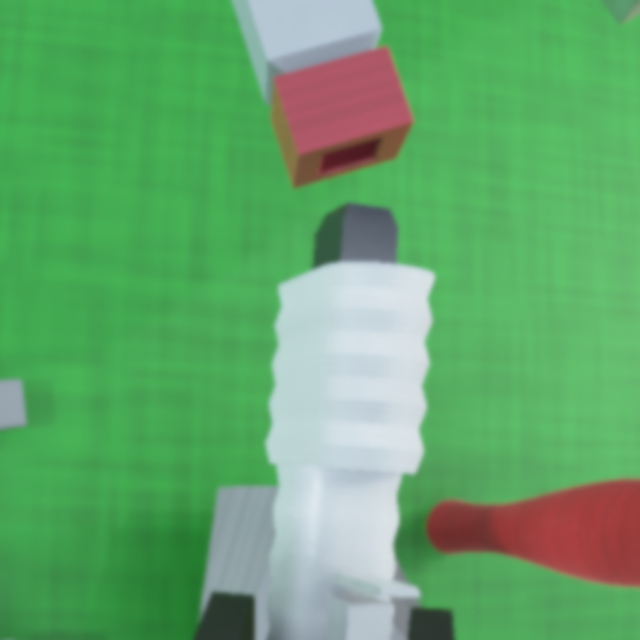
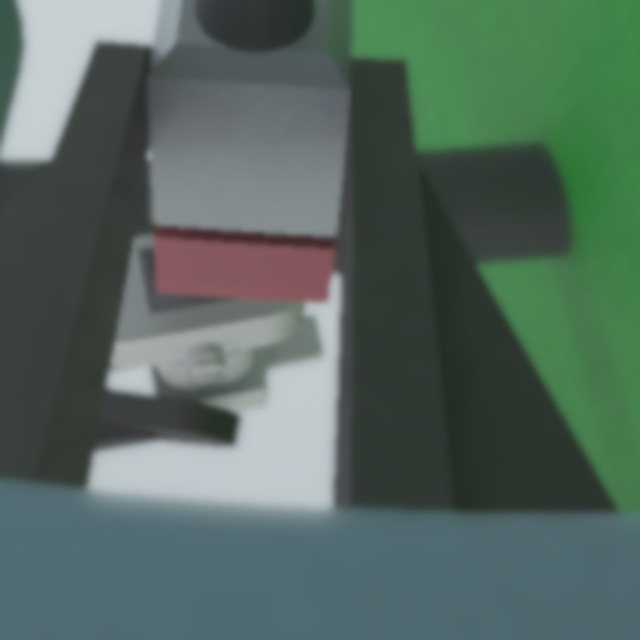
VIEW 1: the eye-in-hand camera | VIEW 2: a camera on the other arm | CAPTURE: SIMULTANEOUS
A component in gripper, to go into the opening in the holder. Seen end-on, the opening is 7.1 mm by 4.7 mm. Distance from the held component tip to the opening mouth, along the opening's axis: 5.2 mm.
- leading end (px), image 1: (357, 211)
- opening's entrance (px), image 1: (350, 156)
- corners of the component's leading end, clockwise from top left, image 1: (325, 214), (348, 201), (389, 208), (365, 219)
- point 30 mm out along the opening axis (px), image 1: (465, 511)
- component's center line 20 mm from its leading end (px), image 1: (338, 472)
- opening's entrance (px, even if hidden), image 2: (247, 243)
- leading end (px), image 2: (186, 263)
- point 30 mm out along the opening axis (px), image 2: (241, 443)
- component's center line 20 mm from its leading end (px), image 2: (196, 315)
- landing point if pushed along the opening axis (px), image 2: (185, 221)
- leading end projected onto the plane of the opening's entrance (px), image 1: (336, 147)
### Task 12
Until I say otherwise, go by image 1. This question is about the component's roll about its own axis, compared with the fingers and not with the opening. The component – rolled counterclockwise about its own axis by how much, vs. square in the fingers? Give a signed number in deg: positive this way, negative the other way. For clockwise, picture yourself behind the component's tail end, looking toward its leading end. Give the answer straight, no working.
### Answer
-22
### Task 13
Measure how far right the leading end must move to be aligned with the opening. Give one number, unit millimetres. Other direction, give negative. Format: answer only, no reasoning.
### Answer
+1
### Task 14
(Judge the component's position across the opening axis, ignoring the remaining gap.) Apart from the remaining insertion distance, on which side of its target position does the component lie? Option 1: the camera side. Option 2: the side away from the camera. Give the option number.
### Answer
1
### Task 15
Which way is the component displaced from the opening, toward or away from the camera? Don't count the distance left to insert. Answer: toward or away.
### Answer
toward
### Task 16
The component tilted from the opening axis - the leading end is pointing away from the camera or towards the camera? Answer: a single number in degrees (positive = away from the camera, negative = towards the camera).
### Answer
+4
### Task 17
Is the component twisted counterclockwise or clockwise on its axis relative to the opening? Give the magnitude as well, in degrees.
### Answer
15 deg clockwise
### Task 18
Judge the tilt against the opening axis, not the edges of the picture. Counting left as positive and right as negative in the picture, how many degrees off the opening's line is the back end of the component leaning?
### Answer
22°
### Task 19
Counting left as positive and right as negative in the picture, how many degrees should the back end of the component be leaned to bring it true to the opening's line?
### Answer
-22°
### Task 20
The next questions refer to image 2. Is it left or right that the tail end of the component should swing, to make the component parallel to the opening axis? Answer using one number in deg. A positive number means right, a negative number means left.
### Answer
-2
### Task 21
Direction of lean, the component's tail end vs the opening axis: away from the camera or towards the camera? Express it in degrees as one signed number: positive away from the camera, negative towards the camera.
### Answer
+22
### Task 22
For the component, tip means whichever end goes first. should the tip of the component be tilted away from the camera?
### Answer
yes
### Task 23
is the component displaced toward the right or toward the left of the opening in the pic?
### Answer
toward the left
